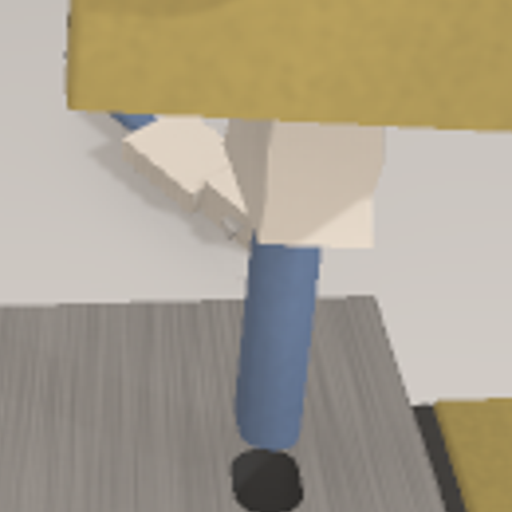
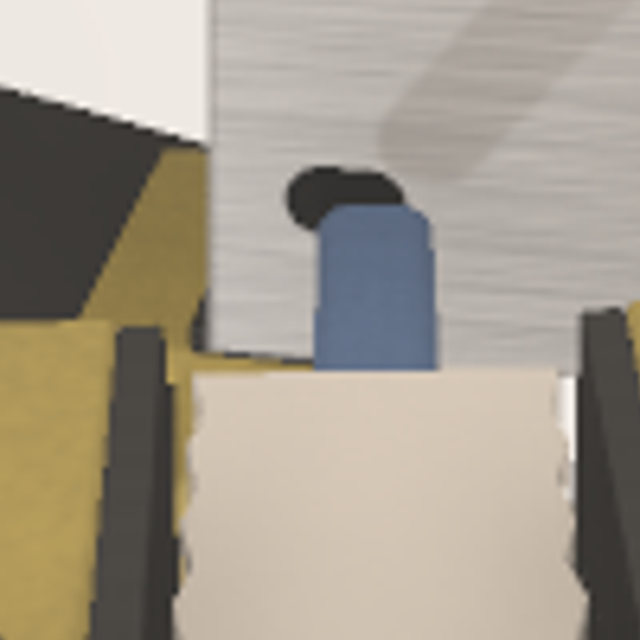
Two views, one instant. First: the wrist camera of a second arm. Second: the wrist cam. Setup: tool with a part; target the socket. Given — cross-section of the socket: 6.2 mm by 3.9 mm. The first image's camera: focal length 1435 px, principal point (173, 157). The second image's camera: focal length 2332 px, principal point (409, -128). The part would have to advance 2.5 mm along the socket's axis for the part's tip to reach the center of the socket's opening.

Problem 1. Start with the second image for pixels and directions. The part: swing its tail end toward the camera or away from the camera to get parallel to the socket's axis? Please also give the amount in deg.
toward, 4 degrees
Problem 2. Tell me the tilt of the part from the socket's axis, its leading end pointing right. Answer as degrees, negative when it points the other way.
-7
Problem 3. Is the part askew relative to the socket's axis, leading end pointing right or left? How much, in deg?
left, 7 degrees
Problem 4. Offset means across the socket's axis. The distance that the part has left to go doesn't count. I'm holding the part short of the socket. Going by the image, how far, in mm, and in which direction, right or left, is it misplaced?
1.7 mm, right
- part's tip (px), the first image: (265, 426)
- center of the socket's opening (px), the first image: (266, 480)
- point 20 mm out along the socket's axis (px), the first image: (273, 159)
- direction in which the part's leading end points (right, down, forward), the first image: [-0.08, 0.95, 0.31]
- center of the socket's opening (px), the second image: (345, 202)
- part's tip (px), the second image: (374, 231)
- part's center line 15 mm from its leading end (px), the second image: (377, 433)
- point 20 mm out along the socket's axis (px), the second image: (294, 435)
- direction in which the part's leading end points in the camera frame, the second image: [-0.02, -0.46, 0.89]
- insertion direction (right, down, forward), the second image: [0.08, -0.37, 0.93]
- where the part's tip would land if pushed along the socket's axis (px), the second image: (379, 206)
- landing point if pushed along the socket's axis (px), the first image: (265, 462)
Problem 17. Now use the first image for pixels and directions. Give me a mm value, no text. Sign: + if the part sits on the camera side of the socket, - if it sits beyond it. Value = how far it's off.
-1.8
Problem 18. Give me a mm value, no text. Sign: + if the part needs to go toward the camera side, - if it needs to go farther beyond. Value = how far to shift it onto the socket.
1.8
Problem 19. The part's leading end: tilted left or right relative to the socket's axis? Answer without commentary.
left
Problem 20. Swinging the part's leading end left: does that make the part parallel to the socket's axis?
no
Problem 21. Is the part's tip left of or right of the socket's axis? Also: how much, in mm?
left, 0.1 mm
